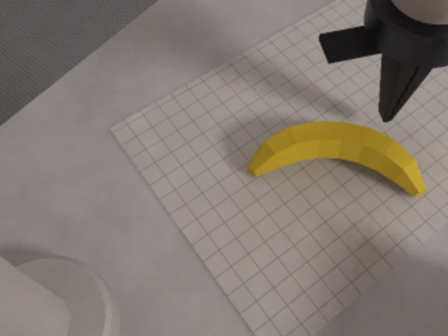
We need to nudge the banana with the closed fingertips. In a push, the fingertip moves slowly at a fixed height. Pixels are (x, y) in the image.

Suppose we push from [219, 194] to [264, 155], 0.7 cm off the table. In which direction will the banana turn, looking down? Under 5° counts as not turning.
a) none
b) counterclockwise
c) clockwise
c
